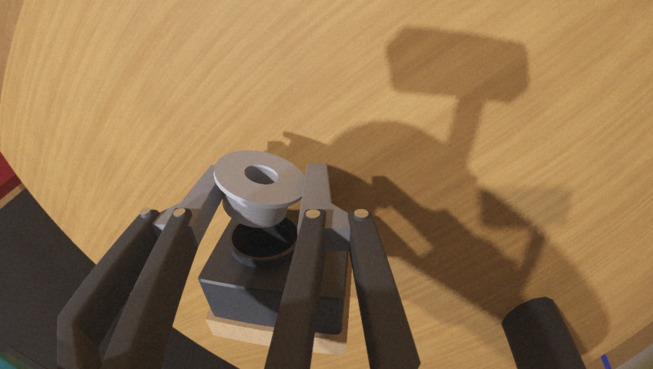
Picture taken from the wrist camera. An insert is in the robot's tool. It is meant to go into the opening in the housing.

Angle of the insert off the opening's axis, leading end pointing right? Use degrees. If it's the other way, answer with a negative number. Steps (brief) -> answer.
Leading end at (254, 205)
10 mm back along its center line: (258, 186)
If it were straight, that would be at (251, 185)
The difference has a component of 6.4 px right
At about 2.34 px/mm, that's 6.4 / 2.34 = 2.7 mm
Its rear end leans asin(2.7 / 10) = 16° that way, so its leading end points left
Answer: -16
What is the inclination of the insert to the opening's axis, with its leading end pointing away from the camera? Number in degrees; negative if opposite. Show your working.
Leading end at (254, 205)
10 mm back along its center line: (258, 186)
If it were straight, that would be at (251, 185)
The difference has a component of 1.1 px closer to the camera
At about 1.2 px/mm, that's 1.1 / 1.2 = 0.9 mm
Its rear end leans asin(0.9 / 10) = 5° that way, so its leading end points farther from the camera
Answer: 5
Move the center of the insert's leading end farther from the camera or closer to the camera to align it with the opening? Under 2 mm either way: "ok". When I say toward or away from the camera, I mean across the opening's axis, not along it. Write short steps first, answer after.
Leading end at (254, 205), opening at (264, 233)
Gap along the axis ≈ 21.6 mm
Pushed straight in, it lands at (260, 241)
Its miss has a component of 6.7 px closer to the camera
Scale that way ≈ 1.31 px/mm
Offset = 6.7 / 1.31 = 5.1 mm
Answer: Farther
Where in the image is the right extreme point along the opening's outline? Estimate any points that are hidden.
(297, 229)
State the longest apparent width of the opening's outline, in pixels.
66
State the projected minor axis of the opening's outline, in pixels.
43
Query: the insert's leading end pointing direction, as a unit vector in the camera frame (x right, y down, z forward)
[-0.30, 0.81, 0.51]
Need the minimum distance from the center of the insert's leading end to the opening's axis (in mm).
5.8
